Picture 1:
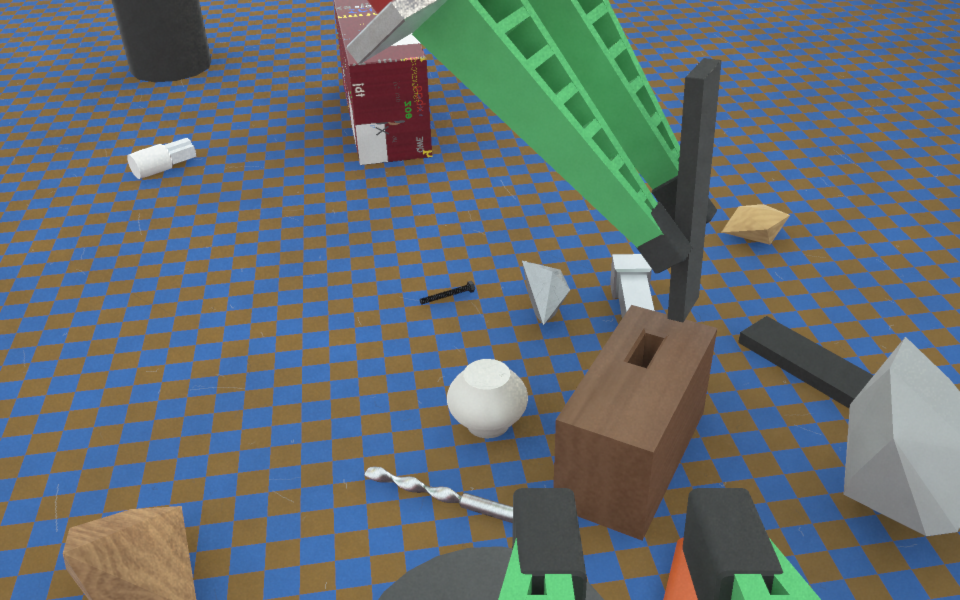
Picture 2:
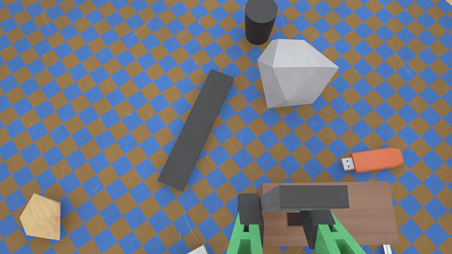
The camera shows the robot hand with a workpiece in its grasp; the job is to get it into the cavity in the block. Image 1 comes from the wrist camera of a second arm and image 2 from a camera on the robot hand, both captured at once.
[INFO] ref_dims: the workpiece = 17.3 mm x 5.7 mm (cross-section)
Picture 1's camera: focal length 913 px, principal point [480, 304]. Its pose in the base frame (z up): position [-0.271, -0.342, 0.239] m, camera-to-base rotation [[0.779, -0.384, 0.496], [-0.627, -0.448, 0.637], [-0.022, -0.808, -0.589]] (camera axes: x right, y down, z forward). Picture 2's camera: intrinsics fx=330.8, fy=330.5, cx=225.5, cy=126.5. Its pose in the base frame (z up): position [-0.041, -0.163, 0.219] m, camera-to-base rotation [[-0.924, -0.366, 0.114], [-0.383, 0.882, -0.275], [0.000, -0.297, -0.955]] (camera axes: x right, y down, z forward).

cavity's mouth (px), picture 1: [646, 347]
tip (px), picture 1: [683, 308]
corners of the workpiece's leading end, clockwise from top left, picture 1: [683, 293], [698, 297], [683, 323], [667, 319]
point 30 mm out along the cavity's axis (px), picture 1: [654, 275]
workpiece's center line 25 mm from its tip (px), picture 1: [688, 246]
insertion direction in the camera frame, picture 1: [0.02, 0.81, 0.59]
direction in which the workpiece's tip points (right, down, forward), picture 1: [0.05, 0.83, 0.56]
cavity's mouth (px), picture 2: [305, 218]
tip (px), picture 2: [272, 205]
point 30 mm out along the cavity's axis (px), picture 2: [321, 216]
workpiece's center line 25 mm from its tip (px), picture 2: [279, 203]
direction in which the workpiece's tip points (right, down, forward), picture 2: [0.01, 0.25, 0.97]
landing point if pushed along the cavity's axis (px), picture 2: [270, 206]
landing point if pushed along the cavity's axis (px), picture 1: [681, 324]
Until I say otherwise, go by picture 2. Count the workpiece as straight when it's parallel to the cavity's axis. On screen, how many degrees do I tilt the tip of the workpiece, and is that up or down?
3°, down
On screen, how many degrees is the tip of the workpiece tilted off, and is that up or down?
3°, up
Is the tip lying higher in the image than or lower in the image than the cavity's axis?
higher
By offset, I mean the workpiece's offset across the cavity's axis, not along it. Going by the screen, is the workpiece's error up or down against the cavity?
The error is up on the screen.
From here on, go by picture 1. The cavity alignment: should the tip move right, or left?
left
